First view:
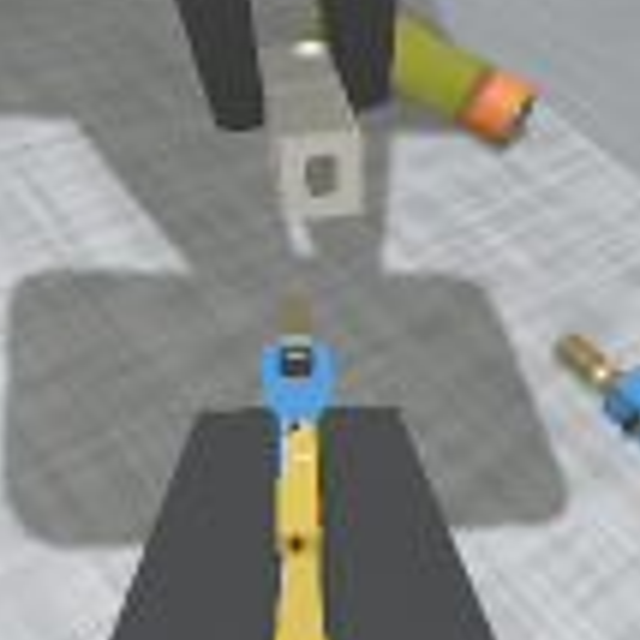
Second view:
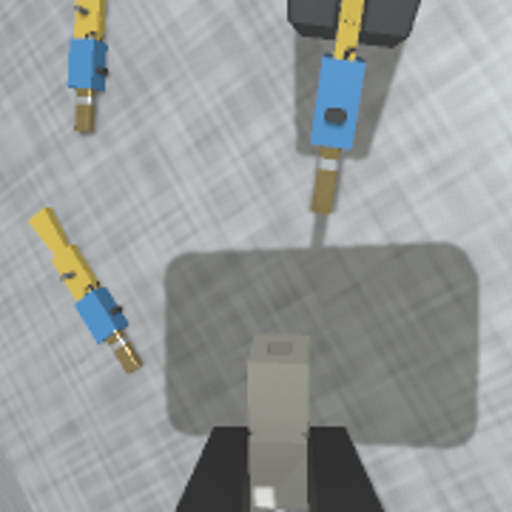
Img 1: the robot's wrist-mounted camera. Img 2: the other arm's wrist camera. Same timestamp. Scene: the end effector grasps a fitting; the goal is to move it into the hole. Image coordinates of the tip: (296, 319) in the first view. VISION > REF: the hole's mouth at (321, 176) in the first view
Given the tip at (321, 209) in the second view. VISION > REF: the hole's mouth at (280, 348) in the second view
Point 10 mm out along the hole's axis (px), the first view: (335, 217)

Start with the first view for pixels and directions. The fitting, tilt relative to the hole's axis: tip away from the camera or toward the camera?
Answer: Away

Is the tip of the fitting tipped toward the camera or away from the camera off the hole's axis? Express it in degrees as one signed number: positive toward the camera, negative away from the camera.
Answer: -8
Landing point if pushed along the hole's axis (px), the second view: (319, 341)
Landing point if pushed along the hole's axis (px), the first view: (269, 205)

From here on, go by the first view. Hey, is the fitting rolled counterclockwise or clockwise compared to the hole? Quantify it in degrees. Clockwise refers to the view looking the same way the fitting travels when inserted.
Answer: Hard to tell from this view: somewhere between 11° clockwise and 30° counterclockwise. I'd look again from closer, or from another side.
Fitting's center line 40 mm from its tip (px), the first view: (299, 572)
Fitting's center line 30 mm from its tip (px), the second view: (349, 25)
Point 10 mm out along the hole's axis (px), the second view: (280, 294)

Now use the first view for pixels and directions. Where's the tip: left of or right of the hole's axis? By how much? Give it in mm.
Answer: Left, 7 mm

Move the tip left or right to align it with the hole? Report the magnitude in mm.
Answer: Right, 7 mm

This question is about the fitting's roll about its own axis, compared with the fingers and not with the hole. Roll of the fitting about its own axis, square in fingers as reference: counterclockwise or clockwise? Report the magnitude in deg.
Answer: Hard to tell from this view: probably between 33° clockwise and 8° counterclockwise. A closer look or another angle would help.

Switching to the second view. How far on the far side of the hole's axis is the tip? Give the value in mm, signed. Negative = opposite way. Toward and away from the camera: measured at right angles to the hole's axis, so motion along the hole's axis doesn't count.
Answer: +3

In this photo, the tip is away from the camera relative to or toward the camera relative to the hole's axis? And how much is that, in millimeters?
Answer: Away, 3 mm

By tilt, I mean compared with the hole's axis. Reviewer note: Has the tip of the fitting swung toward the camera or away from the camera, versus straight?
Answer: The tip has swung 7° away from the camera.

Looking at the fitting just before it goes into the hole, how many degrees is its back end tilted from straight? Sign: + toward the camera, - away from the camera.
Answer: +7°
